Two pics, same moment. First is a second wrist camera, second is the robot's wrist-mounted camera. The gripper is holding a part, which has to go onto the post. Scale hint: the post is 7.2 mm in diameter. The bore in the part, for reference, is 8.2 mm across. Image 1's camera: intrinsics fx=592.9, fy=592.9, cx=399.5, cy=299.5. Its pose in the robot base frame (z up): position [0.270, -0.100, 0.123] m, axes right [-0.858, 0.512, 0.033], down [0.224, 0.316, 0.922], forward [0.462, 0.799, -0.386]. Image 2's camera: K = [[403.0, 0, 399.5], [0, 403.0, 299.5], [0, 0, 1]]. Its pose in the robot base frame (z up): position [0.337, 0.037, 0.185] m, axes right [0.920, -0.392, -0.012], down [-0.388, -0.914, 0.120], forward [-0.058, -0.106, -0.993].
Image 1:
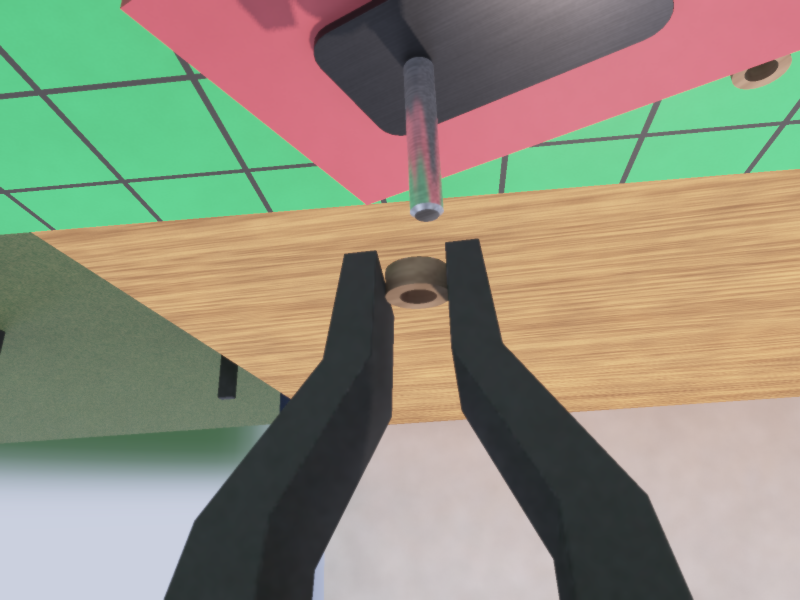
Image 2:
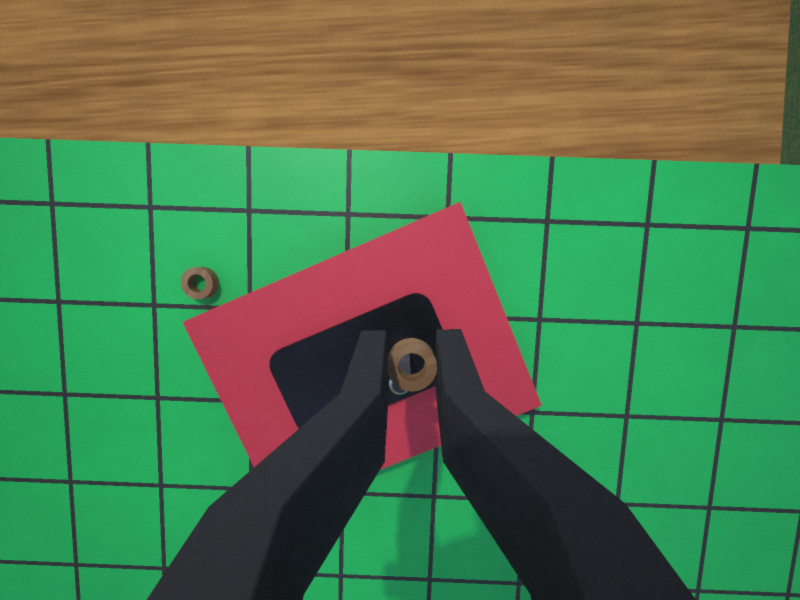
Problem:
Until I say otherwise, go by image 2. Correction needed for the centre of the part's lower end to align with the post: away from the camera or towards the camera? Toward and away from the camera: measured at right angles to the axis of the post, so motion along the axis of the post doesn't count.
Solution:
away
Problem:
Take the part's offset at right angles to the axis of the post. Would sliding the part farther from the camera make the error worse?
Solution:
No
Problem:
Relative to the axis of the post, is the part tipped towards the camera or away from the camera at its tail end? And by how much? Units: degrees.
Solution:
towards, 0.2°
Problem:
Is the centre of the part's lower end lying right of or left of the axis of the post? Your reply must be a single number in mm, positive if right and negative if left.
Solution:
3.6
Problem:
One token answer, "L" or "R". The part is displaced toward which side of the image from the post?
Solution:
R
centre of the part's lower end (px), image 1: [417, 270]
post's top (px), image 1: [427, 215]
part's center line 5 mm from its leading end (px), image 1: [418, 290]
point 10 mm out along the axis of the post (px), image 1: [429, 257]
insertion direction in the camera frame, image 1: [-0.03, -0.92, 0.39]
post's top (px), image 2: [400, 385]
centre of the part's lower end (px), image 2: [411, 361]
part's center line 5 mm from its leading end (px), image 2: [411, 365]
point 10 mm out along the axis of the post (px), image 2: [399, 396]
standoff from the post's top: 7.7 mm
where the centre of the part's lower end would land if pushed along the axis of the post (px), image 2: [410, 354]
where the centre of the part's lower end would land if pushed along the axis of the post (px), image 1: [415, 239]
